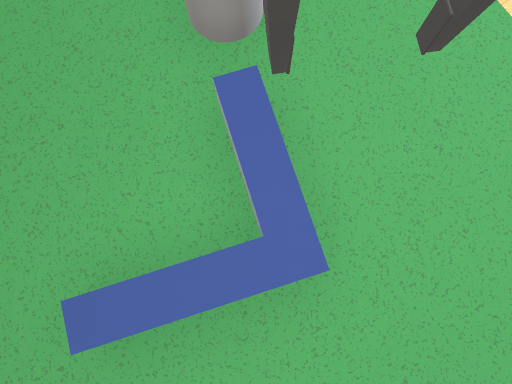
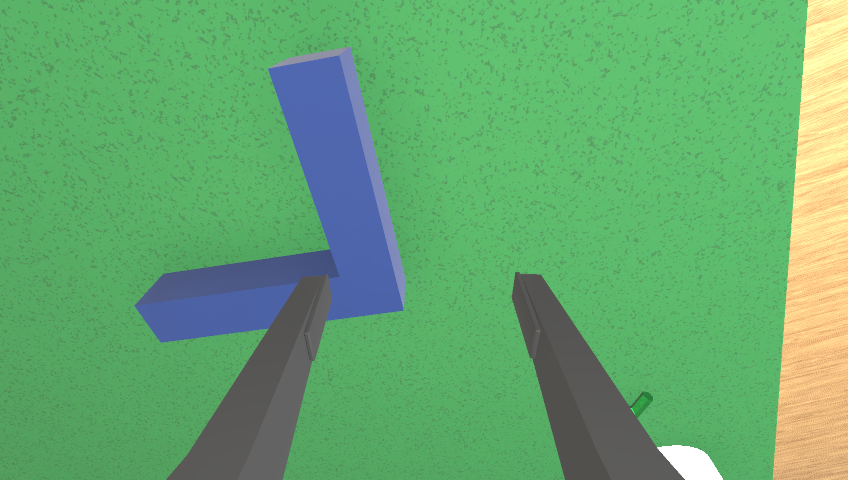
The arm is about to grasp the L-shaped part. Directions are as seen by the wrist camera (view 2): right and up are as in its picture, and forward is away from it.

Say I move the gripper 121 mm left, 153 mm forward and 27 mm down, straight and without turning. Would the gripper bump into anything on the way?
Yes.
